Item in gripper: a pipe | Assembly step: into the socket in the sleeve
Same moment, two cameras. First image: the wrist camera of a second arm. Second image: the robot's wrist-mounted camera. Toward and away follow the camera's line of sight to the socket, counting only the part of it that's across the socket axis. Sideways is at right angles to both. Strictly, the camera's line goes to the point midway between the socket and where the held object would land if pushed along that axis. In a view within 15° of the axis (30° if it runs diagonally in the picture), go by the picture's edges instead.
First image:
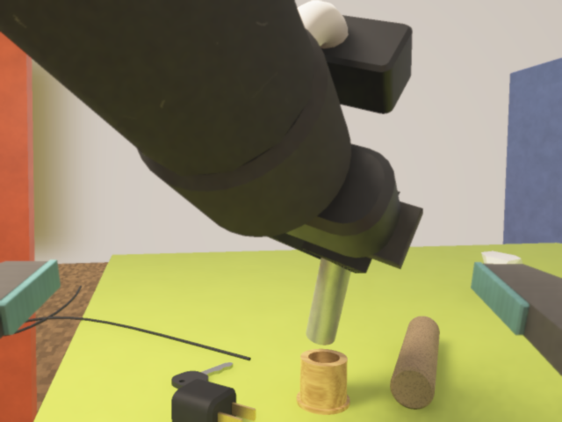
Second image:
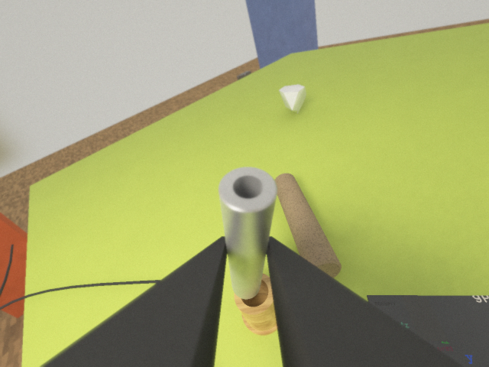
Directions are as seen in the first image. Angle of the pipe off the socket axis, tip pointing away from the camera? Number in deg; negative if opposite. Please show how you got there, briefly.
If it were straight, the pipe would be seen about 72° from end-on
It's seen about 54° from end-on
Its top leans 72 - 54 = 18° towards the camera, so its tip points away from the camera
Answer: 18
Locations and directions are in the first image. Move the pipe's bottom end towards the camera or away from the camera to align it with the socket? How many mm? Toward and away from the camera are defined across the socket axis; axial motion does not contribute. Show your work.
The first image: tip at [320, 335], socket at [323, 357]
The second image: tip at [246, 283], socket at [254, 291]
Let g be the gap along the axis, d the offset away from the first image's camera, and s the offset to the right in the first image
s ≈ -2.3 mm
In the first image it looks 12.5 mm out along the axis: 0.94 g + 0.35 d = 12.5
In the second image it looks 6.7 mm out along the axis: 0.51 g + 0.86 d - 0.03 s = 6.7
Solving: g = 13.4 mm, d = -0.2 mm
Answer: 0.2 mm away
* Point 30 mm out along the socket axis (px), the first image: [324, 308]
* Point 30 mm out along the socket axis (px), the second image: [242, 267]
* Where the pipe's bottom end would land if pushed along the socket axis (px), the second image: [251, 293]
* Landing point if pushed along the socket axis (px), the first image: [320, 357]
